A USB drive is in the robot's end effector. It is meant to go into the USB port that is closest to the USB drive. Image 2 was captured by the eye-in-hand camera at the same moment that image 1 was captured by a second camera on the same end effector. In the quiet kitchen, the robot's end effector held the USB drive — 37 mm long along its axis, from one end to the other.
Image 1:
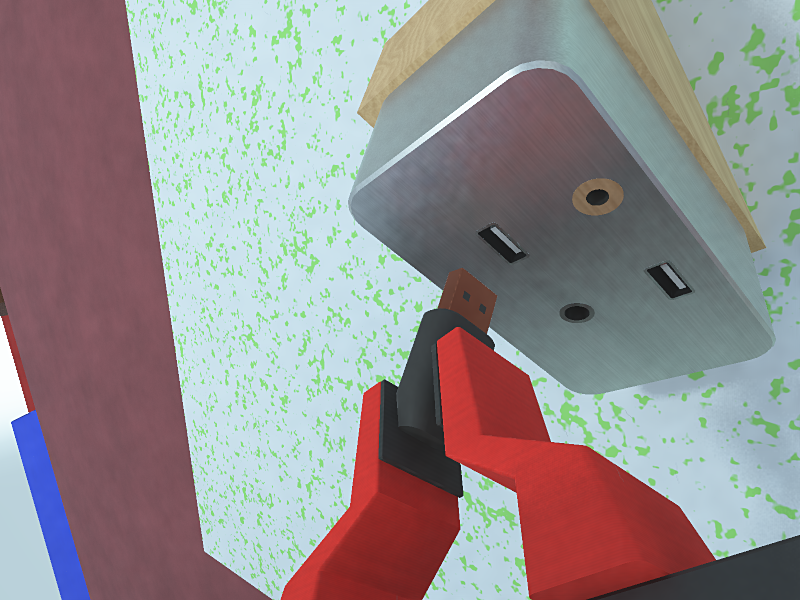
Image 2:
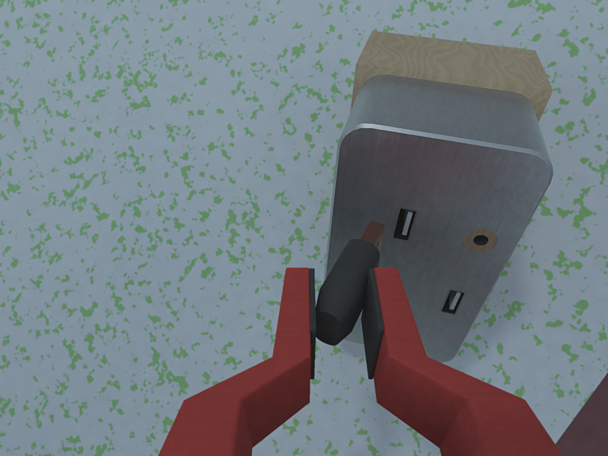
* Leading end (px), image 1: x=473, y=283
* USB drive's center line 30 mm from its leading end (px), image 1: x=436, y=405
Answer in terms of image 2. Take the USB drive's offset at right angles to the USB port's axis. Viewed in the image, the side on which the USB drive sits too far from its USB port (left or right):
Left
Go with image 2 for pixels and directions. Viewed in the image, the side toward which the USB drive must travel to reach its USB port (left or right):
Right
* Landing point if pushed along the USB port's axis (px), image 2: x=378, y=221
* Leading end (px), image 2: x=375, y=236
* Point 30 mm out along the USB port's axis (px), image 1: x=491, y=358
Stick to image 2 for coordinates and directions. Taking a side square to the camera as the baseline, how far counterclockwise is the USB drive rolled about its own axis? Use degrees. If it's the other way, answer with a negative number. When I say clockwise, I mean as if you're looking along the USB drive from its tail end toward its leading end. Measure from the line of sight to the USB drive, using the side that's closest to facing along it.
14
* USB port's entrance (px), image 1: x=502, y=244
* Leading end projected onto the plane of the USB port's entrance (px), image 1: x=476, y=259
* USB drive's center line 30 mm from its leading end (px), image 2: x=337, y=308
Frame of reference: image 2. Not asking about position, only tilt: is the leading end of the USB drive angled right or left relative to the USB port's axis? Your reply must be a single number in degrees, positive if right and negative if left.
11
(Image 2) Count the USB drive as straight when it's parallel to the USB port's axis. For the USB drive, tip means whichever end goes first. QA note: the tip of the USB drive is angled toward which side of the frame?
Right
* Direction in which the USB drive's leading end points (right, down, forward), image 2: [0.44, -0.59, 0.68]
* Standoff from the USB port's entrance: 7.4 mm
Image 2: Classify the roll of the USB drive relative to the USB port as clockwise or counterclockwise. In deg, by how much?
Counterclockwise, 2 degrees
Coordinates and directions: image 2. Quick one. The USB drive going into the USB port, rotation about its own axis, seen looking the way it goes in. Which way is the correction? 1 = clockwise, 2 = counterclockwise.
1
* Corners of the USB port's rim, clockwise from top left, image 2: x=400, y=208, x=416, y=211, x=407, y=240, x=393, y=237
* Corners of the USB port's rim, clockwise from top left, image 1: x=477, y=233, x=493, y=224, x=527, y=255, x=510, y=263
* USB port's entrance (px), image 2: x=404, y=224
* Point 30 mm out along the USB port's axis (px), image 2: x=394, y=298
